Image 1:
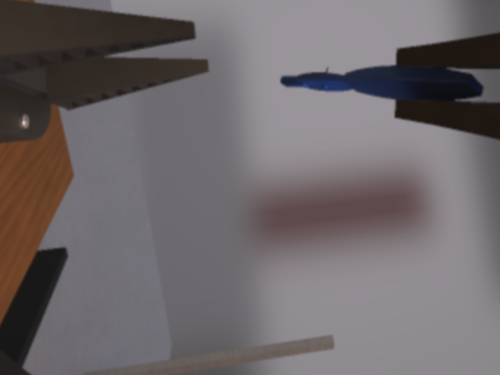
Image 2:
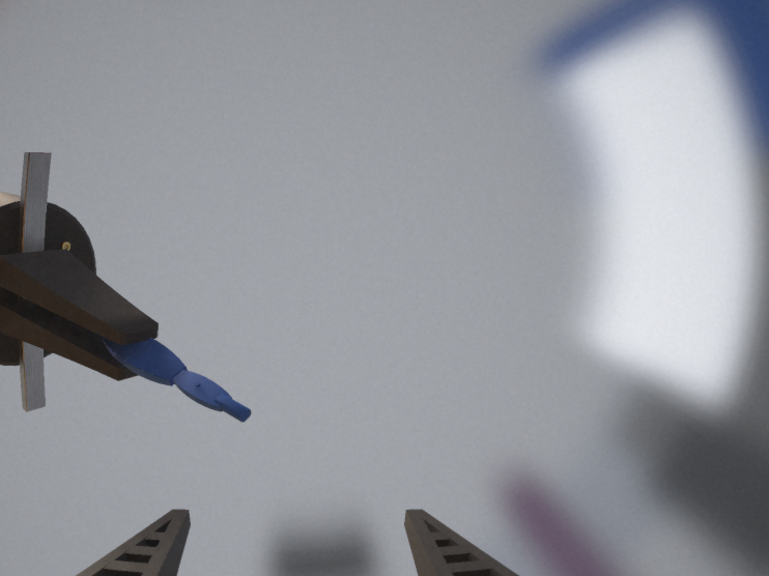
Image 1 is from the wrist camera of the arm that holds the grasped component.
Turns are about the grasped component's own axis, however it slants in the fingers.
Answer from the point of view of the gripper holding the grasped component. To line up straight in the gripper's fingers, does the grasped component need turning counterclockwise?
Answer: yes

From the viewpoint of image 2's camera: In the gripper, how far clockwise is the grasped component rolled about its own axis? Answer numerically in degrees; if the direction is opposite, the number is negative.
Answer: -27.4

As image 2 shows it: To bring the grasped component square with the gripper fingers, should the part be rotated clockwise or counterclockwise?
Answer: clockwise

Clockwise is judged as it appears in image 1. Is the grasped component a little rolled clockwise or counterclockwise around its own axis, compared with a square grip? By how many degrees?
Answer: 27.4° clockwise
